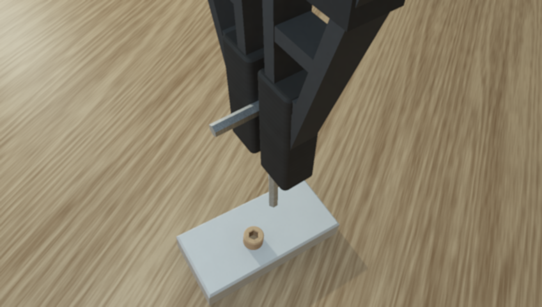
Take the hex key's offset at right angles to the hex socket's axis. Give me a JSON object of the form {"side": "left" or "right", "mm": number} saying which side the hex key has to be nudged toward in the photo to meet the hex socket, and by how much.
{"side": "left", "mm": 4.7}

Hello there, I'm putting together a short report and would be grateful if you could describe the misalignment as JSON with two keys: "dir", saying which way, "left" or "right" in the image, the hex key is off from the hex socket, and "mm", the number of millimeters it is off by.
{"dir": "right", "mm": 4.7}

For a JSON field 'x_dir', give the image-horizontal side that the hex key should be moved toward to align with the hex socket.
left

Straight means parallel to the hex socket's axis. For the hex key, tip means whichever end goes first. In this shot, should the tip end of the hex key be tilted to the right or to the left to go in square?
It should be tilted to the left.

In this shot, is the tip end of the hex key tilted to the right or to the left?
It's tilted to the right.

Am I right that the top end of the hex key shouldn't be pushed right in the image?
No
